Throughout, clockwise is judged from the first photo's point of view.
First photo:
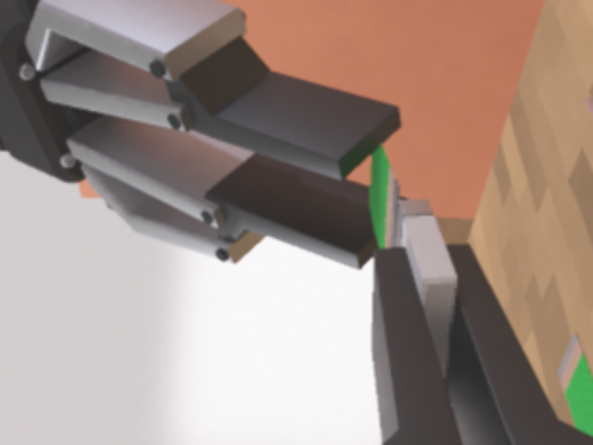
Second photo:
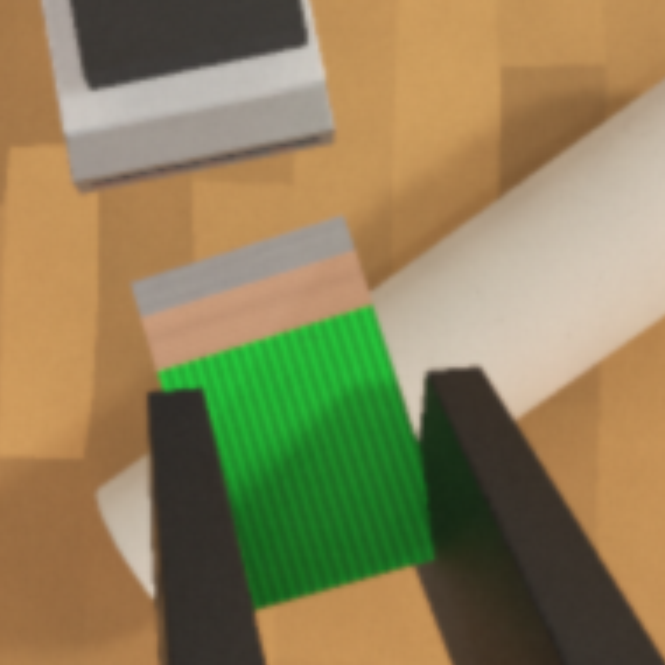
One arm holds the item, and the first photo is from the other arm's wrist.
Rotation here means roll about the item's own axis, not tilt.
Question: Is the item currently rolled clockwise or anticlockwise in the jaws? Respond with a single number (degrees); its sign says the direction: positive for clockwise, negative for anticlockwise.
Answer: 12
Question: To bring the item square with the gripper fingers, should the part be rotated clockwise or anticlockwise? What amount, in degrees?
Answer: 12° anticlockwise
